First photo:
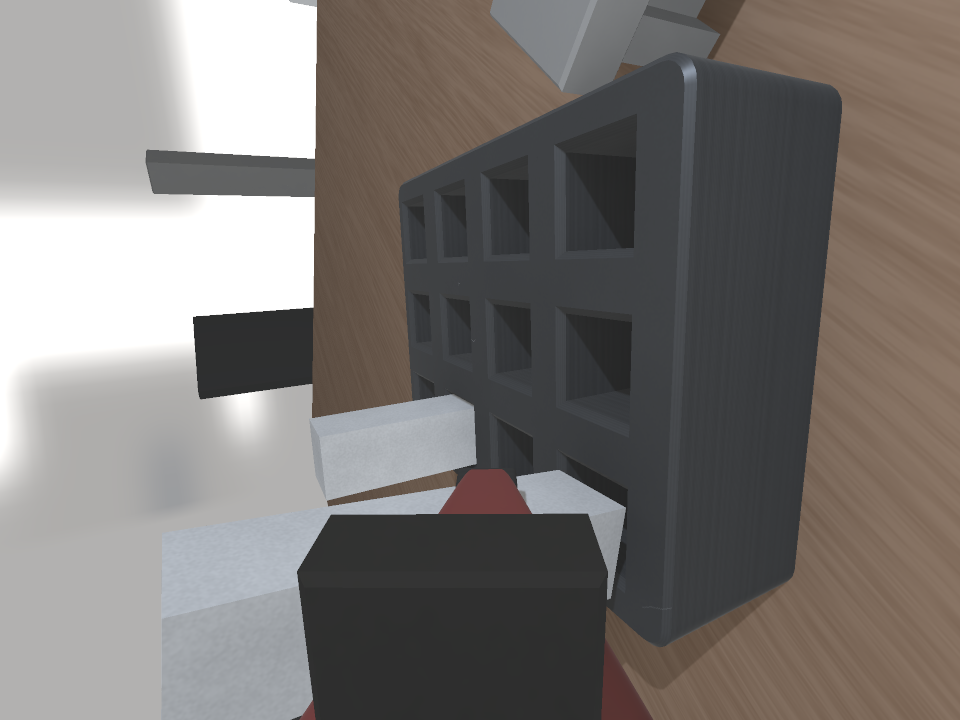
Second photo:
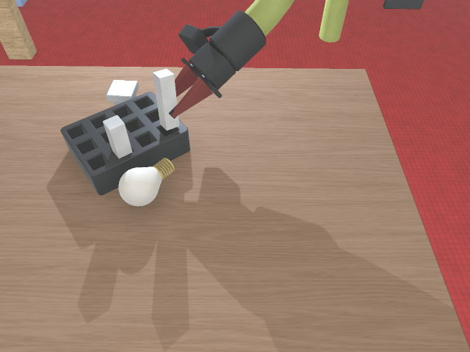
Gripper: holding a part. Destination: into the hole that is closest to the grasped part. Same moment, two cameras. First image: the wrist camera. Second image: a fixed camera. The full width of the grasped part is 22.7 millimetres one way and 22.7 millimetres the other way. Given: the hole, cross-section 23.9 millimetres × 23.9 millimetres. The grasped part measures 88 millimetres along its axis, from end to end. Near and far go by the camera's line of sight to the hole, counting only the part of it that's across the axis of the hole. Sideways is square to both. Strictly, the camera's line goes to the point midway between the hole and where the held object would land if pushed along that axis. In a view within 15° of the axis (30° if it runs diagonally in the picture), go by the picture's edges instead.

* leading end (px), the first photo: [583, 530]
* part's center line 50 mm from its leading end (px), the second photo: [166, 96]
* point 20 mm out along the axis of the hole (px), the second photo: [166, 119]
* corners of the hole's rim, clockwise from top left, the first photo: [560, 457], [621, 491], [619, 581], [560, 535]

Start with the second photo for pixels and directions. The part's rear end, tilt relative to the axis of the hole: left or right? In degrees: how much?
right, 1 degree
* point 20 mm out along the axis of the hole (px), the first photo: [523, 537]
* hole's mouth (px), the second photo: [167, 128]

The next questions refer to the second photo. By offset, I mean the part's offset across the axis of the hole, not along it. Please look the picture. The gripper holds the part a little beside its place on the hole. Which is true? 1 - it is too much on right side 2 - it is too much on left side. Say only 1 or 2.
1

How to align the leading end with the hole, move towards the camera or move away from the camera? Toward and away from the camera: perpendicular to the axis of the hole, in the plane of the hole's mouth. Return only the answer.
towards

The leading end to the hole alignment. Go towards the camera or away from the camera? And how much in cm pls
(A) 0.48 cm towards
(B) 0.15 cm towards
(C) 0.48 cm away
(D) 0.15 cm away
B
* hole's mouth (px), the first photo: [588, 515]
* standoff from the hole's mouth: 0.51 cm
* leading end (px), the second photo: [169, 125]
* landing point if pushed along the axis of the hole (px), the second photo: [170, 127]
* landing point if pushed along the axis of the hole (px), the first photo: [599, 524]

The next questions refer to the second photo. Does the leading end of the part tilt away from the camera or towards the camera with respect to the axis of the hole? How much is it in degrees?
towards, 10 degrees
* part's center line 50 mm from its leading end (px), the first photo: [396, 578]
